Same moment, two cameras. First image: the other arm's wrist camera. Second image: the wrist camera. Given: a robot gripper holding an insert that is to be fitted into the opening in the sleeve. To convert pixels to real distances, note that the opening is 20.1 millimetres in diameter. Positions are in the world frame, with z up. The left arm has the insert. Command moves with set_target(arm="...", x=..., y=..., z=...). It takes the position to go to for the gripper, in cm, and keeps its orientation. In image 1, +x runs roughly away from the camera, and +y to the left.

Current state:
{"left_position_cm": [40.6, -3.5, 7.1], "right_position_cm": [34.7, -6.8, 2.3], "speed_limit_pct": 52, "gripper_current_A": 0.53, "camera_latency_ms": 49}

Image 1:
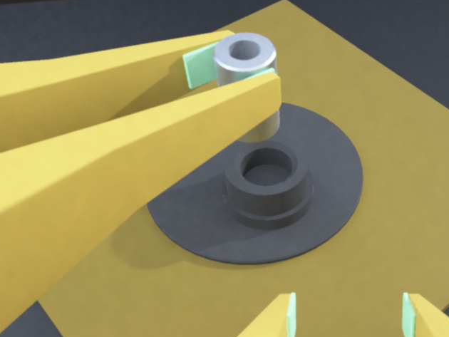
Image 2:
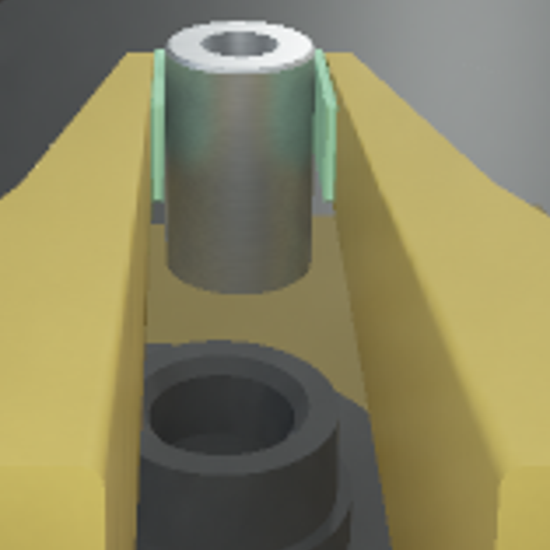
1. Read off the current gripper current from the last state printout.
0.53 A
